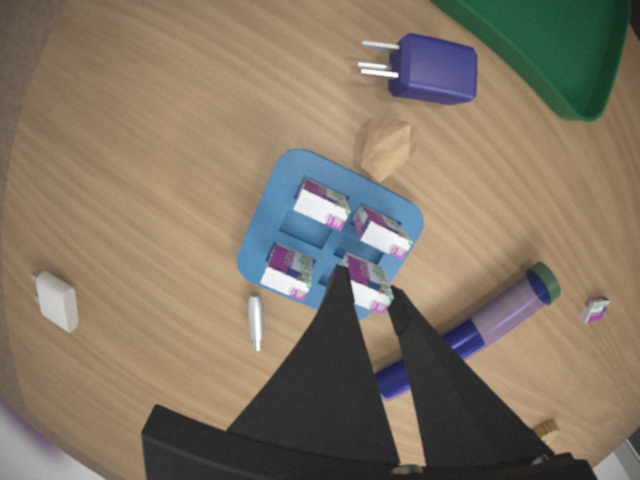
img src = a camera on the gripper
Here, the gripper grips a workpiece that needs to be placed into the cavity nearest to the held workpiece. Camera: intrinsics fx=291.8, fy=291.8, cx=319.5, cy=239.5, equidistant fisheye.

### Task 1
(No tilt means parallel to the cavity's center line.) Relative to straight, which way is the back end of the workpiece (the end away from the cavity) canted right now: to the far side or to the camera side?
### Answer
Camera side

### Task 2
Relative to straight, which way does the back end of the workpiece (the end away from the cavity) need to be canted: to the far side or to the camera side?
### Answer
Far side

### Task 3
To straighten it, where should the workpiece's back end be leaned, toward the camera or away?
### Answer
It should be leaned away from the camera.

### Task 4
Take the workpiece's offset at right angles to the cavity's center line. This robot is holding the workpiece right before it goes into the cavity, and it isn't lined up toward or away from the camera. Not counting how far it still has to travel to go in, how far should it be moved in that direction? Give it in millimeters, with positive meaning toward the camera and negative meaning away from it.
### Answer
+5 mm

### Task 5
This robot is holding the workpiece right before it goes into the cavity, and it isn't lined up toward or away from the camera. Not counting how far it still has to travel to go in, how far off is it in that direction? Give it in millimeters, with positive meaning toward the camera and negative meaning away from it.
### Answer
-5 mm

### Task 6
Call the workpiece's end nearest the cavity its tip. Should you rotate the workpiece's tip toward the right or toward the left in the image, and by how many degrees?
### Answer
Toward the left, 3°

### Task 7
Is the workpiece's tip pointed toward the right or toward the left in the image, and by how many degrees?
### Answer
Toward the right, 3°
